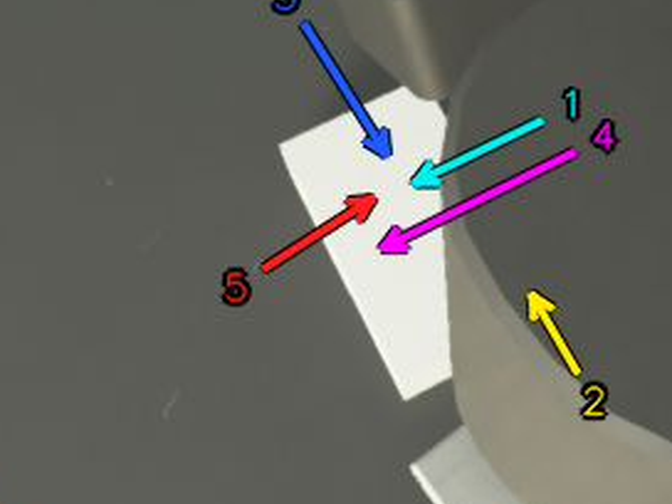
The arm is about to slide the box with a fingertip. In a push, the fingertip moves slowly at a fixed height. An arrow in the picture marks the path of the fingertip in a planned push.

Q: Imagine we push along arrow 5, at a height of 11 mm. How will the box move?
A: It slides, and turns clockwise by about 25° (seen from above).
